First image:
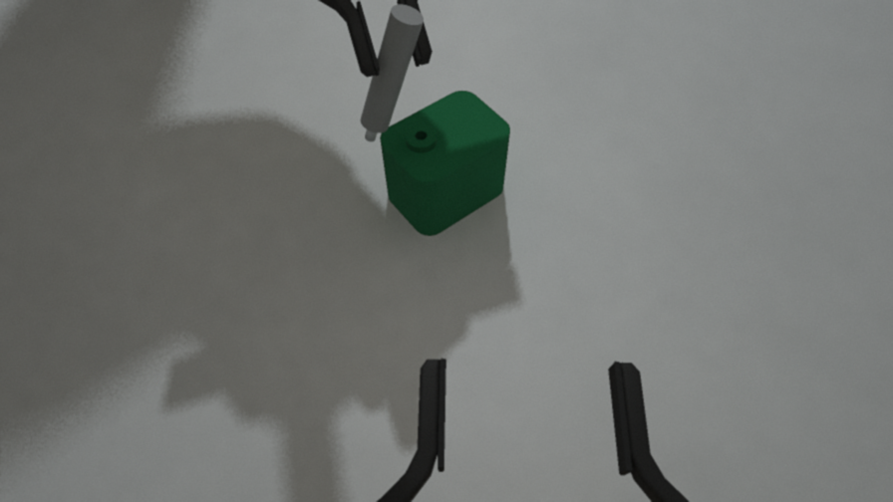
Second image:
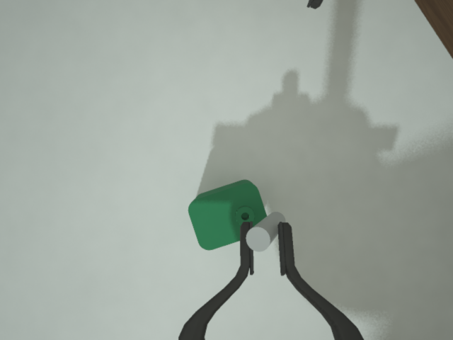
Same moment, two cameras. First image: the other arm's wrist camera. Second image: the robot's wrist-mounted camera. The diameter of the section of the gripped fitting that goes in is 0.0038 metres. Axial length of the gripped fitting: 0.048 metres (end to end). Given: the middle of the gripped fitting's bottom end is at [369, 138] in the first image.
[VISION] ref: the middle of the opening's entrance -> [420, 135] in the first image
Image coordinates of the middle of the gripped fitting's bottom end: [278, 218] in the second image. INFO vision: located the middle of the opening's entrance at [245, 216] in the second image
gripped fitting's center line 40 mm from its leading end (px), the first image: [400, 37]
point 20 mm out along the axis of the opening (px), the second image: [247, 224]
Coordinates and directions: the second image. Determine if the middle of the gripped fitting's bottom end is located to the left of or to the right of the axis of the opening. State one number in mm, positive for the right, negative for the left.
18.0
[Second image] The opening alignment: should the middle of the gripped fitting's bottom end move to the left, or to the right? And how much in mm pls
left, 18.0 mm
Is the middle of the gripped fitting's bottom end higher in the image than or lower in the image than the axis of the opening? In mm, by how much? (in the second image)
lower, 0.3 mm
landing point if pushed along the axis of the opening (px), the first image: [371, 147]
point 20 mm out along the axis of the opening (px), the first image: [418, 91]
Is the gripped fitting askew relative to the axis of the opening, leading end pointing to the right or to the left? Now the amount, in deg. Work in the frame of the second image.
right, 20°
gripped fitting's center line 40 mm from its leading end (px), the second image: [262, 235]
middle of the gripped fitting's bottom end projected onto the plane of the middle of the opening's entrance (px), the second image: [277, 217]
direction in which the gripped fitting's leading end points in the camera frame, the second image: [0.34, -0.01, 0.94]
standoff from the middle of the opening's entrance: 4.4 mm
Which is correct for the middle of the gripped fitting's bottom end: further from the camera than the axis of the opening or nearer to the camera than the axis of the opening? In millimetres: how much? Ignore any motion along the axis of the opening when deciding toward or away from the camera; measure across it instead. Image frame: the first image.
nearer, 3.5 mm
